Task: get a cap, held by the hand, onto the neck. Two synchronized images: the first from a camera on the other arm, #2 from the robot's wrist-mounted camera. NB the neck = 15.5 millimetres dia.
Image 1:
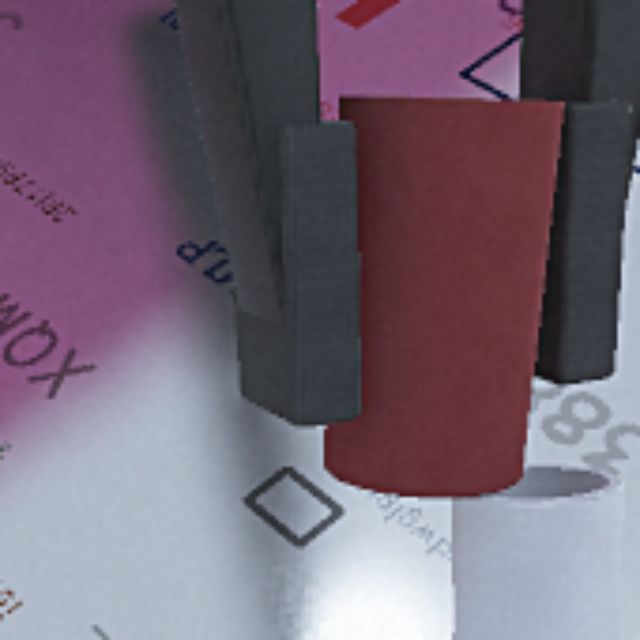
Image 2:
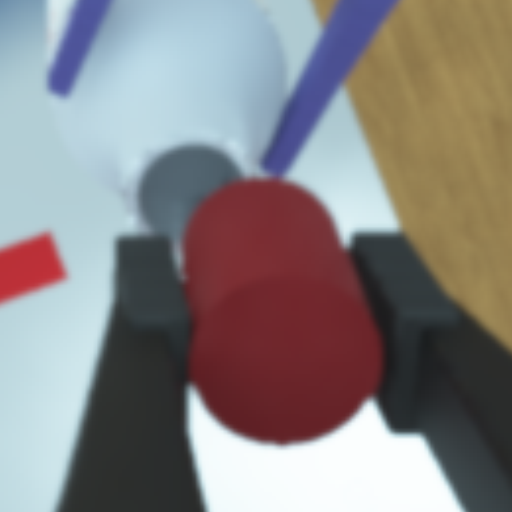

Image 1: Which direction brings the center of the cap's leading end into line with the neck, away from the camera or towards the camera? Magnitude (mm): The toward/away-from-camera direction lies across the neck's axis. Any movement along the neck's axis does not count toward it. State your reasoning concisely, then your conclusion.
Image 1: leading end at (422, 470), neck at (537, 482)
Image 2: leading end at (260, 251), neck at (191, 195)
Let g be the gap along the axis, d the offset away from image 1's camera, and s the offset to the right in image 1
s ≈ -10.4 mm
In image 1 it looks 1.3 mm out along the axis: 0.98 g + 0.22 d + 0.01 s = 1.3
In image 2 it looks 6.4 mm across the axis (right is positive): -0.7 d - 0.72 s = 6.4
Solving: g = 1.1 mm, d = 1.6 mm
Final answer: towards, 1.6 mm
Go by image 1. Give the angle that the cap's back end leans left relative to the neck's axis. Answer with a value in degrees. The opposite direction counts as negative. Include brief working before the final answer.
Leading end at (422, 470)
30 mm back along its center line: (449, 119)
If it were straight, that would be at (414, 120)
The difference has a component of 35.1 px right
At about 12.03 px/mm, that's 35.1 / 12.03 = 2.9 mm
Its back end leans asin(2.9 / 30) = 6° that way, so its leading end points left
Final answer: -6
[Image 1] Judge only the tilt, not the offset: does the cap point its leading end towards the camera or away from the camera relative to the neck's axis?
away
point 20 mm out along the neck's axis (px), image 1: (539, 251)
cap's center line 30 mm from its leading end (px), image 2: (283, 357)
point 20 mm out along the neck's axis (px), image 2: (208, 272)
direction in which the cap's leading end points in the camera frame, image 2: [0.09, -0.38, 0.92]
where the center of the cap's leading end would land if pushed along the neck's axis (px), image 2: (259, 247)
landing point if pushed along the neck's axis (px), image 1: (422, 482)
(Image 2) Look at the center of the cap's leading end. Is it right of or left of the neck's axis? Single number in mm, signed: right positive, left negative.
6.0
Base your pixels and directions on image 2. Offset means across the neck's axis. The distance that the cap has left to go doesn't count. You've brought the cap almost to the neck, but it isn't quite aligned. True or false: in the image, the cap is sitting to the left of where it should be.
False
